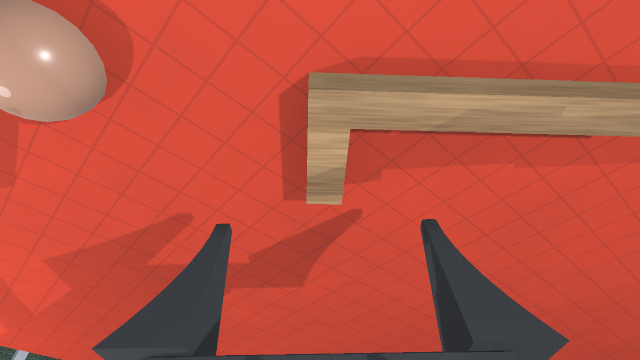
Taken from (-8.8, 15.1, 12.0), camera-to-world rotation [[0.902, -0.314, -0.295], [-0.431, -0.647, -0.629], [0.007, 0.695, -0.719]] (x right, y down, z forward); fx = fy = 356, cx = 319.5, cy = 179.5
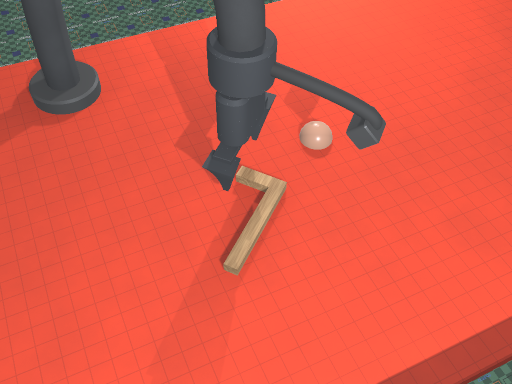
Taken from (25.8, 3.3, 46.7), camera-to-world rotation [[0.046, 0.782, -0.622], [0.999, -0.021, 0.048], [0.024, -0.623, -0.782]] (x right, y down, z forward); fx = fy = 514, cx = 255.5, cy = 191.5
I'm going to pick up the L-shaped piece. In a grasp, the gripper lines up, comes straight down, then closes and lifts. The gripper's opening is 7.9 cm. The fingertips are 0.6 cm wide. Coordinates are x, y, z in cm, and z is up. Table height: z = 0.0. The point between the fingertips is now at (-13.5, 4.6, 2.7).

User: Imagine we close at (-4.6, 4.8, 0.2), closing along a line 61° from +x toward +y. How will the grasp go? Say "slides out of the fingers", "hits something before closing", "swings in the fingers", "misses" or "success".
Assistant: success
